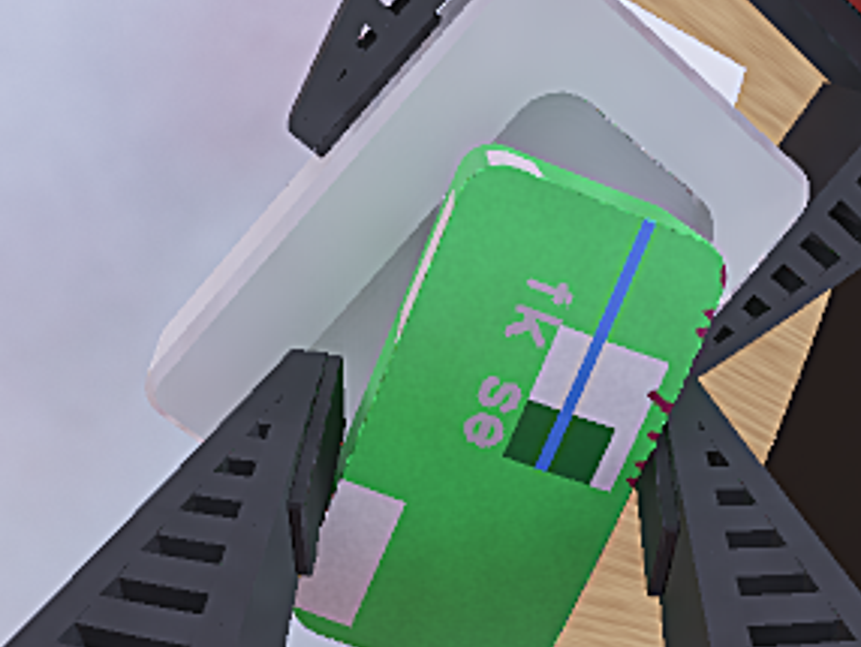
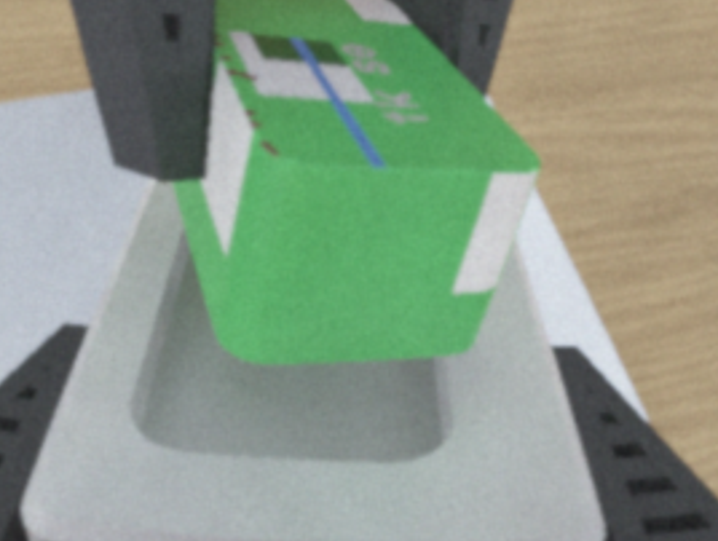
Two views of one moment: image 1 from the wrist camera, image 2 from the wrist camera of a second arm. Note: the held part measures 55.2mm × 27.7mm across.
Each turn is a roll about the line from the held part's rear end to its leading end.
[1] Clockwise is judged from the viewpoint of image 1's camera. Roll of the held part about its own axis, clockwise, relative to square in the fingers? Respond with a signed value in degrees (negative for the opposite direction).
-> 19
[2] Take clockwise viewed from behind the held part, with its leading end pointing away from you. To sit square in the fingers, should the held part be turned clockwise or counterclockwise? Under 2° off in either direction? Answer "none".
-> Counterclockwise
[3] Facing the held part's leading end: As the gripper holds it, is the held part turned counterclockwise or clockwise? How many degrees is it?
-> Counterclockwise, 19°
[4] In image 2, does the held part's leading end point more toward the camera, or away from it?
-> Away
